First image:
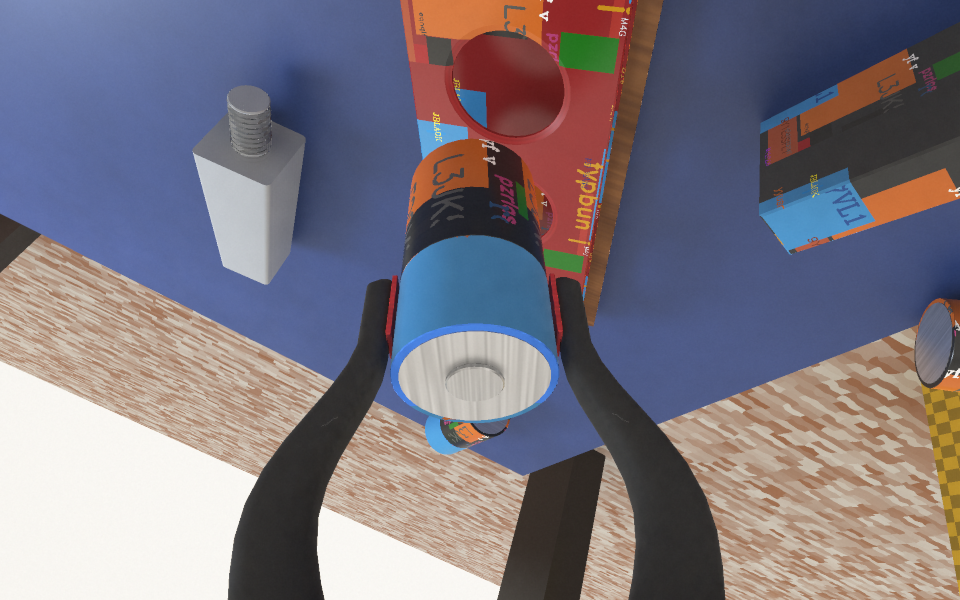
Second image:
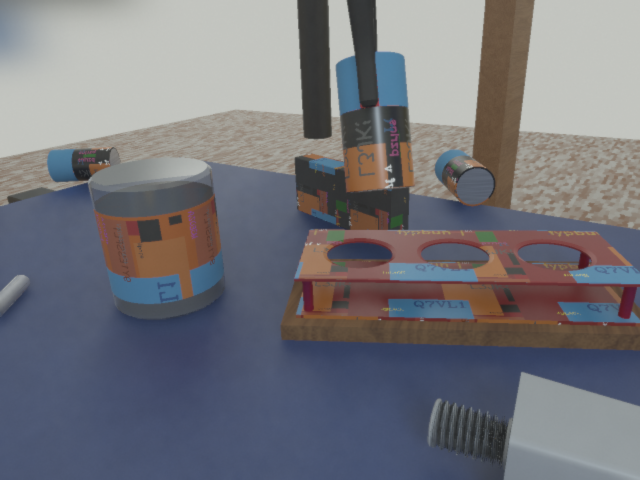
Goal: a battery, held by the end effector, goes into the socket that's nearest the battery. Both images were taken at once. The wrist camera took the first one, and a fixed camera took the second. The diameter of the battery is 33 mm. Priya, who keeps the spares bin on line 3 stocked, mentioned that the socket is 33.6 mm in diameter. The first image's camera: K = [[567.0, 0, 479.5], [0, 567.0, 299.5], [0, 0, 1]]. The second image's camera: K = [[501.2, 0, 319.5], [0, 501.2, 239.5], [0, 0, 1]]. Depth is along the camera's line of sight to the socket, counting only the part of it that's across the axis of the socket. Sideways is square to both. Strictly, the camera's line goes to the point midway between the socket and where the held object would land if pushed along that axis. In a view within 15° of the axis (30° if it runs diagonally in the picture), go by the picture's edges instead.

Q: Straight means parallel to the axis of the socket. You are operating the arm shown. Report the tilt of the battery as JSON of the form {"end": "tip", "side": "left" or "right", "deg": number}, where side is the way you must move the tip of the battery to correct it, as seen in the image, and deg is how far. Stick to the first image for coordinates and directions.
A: {"end": "tip", "side": "right", "deg": 15}

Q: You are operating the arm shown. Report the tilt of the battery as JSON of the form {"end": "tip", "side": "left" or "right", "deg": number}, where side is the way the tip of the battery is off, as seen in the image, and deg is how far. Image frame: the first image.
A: {"end": "tip", "side": "left", "deg": 15}

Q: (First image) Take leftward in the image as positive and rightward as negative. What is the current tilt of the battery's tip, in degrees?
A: 15°

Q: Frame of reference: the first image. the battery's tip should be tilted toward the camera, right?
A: yes

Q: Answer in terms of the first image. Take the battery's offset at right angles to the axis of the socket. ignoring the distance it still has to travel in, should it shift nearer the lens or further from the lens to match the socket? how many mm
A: nearer the lens, 9.6 mm

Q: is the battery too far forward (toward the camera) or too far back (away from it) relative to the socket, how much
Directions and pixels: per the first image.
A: too far back, 9.6 mm

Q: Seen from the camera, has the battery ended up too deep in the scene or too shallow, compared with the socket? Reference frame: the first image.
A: Too deep
